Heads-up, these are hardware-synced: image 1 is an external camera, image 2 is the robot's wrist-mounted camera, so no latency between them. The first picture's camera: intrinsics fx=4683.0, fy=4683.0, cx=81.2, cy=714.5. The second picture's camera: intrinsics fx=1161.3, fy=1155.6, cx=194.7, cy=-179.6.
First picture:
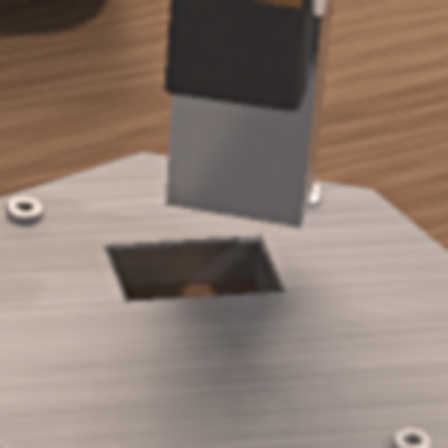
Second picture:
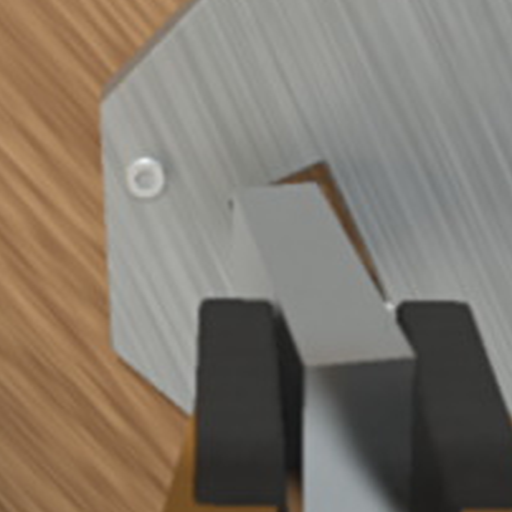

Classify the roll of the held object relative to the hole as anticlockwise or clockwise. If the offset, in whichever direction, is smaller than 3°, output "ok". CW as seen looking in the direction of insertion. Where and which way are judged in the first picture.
clockwise
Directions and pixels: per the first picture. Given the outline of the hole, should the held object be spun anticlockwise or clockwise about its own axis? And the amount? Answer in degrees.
anticlockwise, 24°
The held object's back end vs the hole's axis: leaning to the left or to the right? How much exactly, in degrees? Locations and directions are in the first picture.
left, 1°
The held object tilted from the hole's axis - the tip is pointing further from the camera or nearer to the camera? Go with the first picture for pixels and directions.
further
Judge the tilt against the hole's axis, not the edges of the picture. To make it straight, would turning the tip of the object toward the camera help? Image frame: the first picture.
Yes
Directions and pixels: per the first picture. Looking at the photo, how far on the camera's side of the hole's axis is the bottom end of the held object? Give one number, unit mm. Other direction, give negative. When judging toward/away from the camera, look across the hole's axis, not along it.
-5.1
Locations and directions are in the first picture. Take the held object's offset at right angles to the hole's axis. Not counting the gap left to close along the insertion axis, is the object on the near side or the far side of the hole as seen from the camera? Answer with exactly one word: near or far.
far
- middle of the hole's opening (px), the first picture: [194, 268]
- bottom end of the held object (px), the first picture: [240, 193]
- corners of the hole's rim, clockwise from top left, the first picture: [107, 246], [259, 237], [281, 290], [127, 300]
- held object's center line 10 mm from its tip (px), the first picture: [245, 133]
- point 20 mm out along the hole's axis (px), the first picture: [207, 138]
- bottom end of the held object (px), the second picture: [274, 259]
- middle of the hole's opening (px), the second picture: [311, 254]
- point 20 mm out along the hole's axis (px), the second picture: [338, 347]
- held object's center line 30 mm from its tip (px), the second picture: [345, 426]
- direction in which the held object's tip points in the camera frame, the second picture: [-0.15, -0.13, 0.98]
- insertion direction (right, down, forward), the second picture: [-0.04, -0.12, 0.99]
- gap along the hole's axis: 8.9 mm
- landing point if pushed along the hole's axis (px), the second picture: [266, 223]
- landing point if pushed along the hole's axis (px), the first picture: [233, 250]
